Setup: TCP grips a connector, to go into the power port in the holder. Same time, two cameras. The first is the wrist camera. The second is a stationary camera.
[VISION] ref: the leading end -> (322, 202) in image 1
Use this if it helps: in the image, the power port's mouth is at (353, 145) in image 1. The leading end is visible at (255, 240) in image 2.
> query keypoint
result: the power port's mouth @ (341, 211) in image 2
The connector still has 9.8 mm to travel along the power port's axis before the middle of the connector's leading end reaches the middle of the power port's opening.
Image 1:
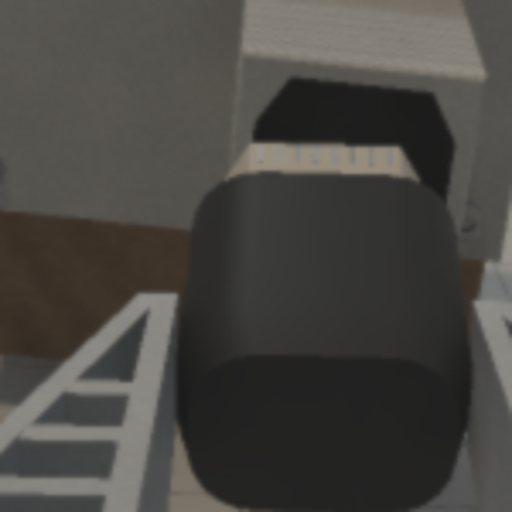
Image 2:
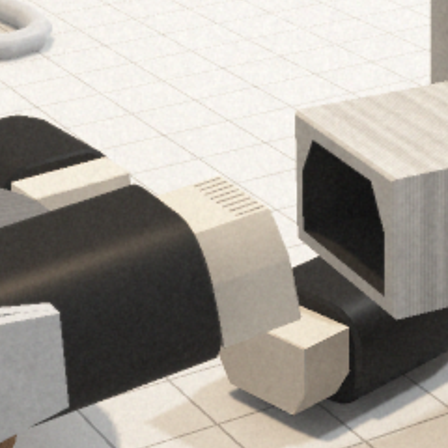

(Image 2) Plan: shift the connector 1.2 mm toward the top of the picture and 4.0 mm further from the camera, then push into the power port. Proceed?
Not yet. That move goes the wrong way. Tilt the connector's rear end 7° toward the top of the picture and 3° nearer to the camera, pivoting on its leading end. Turn it 5° clockwise, as seen from its rear end. Move the connector 1.2 mm toward the top of the picture and 4.0 mm nearer to the camera. Then guide it straight in.
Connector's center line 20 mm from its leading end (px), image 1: (322, 311)
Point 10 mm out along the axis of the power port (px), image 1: (357, 179)
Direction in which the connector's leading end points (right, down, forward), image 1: [0.01, -0.55, 0.84]
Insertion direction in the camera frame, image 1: [0.00, -0.44, 0.90]
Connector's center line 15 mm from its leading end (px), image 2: (136, 282)
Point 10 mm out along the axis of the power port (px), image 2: (263, 228)
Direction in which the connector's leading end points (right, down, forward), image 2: [0.89, -0.28, 0.35]
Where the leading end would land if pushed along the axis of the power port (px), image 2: (329, 224)
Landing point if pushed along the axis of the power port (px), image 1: (321, 167)

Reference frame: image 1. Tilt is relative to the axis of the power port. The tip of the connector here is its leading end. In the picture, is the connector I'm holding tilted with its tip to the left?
No

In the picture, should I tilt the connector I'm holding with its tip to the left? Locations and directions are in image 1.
Yes
